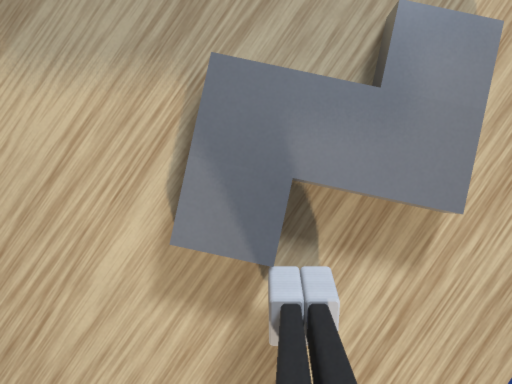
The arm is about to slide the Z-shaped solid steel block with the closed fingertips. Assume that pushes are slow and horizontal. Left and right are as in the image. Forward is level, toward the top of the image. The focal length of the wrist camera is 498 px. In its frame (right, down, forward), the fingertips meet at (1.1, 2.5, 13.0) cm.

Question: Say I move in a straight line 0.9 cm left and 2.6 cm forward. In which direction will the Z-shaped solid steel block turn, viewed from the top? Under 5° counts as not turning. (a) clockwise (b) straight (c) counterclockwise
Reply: a

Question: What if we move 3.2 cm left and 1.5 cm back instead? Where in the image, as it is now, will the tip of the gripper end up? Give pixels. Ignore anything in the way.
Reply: (177, 344)
